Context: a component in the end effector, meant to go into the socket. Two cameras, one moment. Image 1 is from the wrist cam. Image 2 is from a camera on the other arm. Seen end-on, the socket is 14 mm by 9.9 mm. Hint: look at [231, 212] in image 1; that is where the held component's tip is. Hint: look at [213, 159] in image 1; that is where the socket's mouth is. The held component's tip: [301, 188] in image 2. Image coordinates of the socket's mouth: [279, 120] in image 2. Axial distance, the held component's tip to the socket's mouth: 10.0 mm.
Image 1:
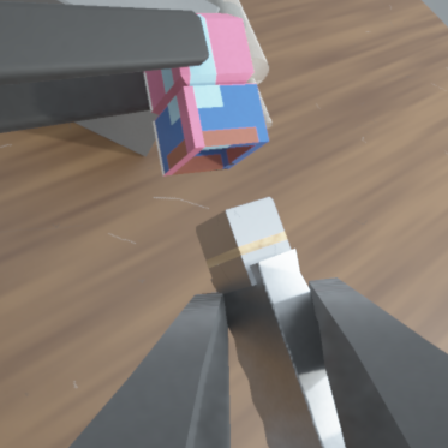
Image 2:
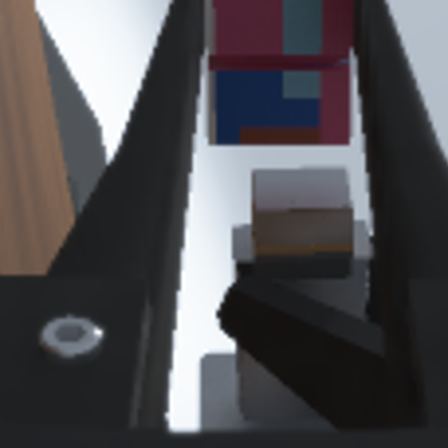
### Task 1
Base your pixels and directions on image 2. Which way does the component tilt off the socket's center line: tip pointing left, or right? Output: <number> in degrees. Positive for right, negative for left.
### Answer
0
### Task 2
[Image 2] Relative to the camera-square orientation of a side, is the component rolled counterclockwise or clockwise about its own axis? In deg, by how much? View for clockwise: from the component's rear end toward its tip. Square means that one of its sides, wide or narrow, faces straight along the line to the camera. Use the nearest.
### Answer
Clockwise, 3°
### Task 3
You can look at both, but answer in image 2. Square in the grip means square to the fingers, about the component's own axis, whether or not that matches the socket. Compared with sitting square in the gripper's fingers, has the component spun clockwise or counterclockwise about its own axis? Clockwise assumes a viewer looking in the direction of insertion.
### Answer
Clockwise
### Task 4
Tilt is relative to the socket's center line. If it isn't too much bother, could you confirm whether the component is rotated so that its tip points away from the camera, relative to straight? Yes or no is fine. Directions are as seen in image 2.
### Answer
No
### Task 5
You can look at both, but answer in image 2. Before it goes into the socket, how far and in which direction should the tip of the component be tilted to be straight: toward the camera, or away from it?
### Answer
9° away from the camera
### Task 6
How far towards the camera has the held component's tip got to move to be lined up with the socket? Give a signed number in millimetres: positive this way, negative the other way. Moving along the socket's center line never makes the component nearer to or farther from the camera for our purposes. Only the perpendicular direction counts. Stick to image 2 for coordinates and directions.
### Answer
0.0
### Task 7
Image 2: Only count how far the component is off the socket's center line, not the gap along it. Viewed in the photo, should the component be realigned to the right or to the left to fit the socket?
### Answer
Left
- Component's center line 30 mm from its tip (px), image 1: [294, 388]
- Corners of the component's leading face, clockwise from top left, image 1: [196, 226], [225, 210], [269, 196], [236, 213]
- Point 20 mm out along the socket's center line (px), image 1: [236, 274]
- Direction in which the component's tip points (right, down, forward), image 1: [-0.33, -0.93, 0.13]
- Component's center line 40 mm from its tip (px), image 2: [300, 395]
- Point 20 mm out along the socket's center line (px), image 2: [279, 252]
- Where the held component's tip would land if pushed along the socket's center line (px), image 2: [301, 120]
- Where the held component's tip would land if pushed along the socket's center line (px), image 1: [220, 154]
